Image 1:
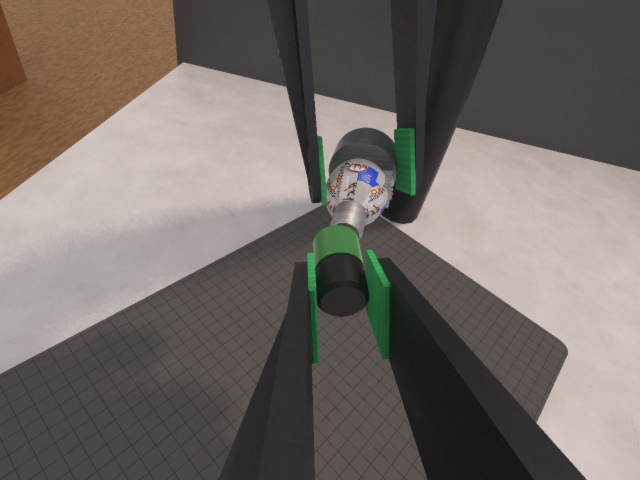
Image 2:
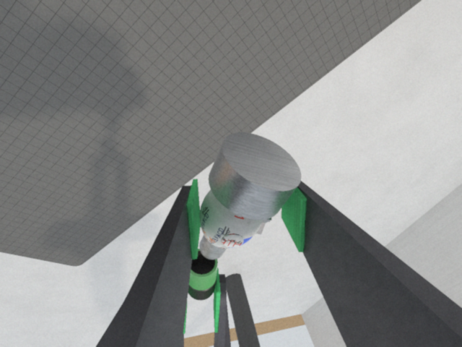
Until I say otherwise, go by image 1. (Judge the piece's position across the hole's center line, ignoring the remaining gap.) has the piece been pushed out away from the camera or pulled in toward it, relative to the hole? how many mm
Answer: pushed out away from the camera, 3 mm

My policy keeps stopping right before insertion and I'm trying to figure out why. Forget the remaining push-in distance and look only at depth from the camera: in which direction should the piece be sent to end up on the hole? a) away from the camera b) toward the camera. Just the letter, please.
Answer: b

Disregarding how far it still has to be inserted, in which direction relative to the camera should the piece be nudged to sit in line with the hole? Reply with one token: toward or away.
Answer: toward

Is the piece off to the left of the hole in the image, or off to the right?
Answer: It's off to the right.

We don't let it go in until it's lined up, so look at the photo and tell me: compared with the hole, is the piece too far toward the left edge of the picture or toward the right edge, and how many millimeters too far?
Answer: Toward the right edge, 4 mm

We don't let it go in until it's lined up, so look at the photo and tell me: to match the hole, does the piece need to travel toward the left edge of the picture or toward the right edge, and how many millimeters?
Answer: Toward the left edge, 4 mm

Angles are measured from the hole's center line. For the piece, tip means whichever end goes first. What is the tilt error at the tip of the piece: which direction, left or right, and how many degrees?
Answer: Left, 16°
